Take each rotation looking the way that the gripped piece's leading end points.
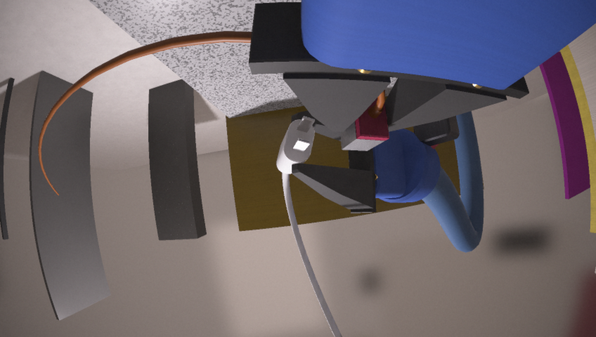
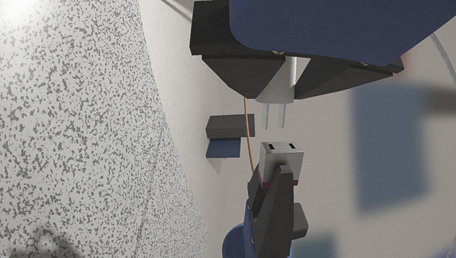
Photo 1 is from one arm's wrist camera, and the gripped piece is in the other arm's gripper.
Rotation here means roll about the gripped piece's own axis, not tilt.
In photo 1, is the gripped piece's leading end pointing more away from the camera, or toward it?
toward

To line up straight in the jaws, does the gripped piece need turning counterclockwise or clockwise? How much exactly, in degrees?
13.3° clockwise
